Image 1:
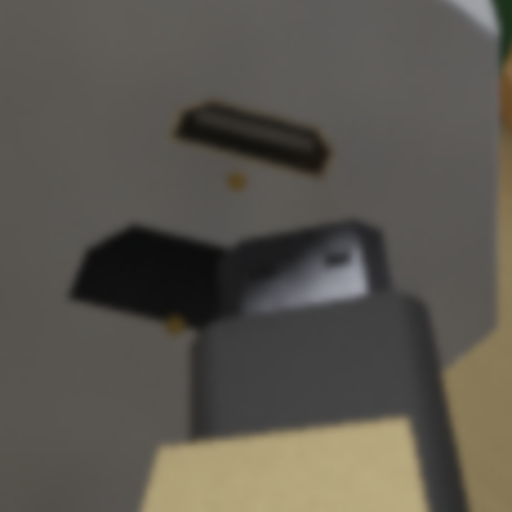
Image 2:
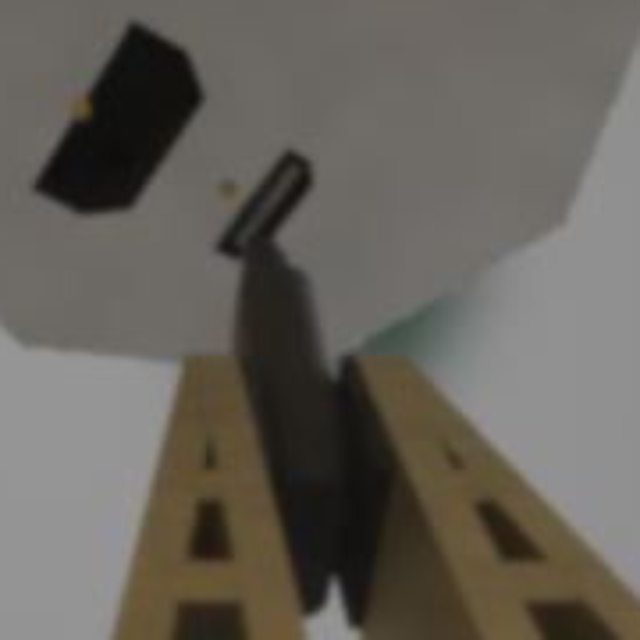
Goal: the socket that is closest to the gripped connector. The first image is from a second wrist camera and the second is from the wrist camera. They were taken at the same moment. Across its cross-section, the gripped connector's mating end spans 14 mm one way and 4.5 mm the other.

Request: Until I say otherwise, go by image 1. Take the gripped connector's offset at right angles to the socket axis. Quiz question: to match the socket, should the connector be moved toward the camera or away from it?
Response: Toward it

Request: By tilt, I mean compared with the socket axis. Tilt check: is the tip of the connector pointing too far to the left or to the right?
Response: left

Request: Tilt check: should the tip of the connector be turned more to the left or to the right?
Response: right

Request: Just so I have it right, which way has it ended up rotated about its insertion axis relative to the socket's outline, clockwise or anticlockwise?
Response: Anticlockwise

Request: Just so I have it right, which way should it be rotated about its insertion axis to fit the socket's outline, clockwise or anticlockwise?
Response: Clockwise

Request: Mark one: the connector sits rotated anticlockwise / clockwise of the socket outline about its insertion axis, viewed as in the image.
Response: anticlockwise

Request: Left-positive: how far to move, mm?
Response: 4 mm

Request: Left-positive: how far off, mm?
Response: -4 mm
